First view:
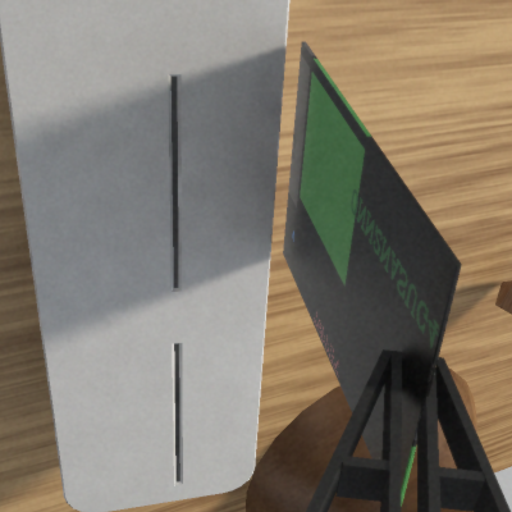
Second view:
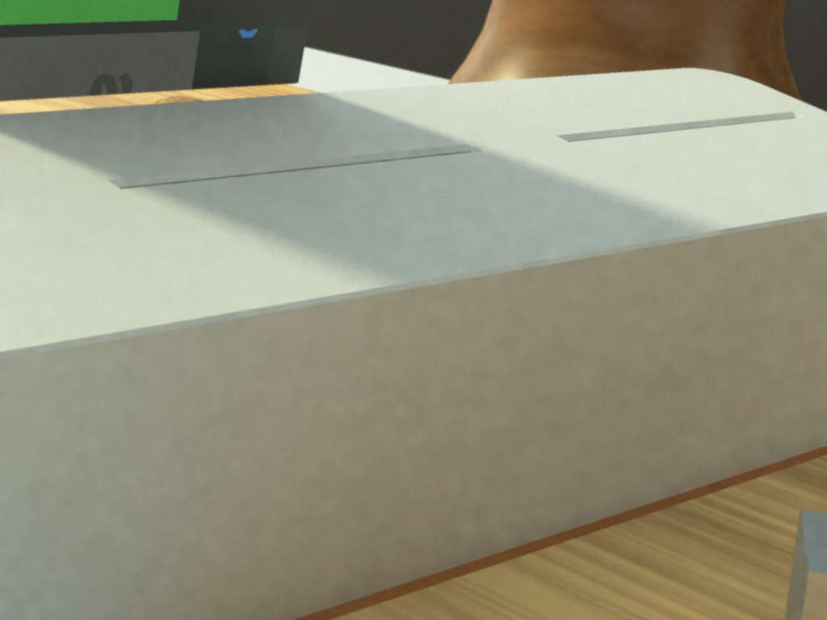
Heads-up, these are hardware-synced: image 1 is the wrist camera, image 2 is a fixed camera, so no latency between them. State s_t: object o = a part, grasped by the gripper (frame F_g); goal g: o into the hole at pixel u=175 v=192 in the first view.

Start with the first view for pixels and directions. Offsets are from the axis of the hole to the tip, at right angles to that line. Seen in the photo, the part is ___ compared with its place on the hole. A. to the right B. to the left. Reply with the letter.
A

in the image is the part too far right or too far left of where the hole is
too far right
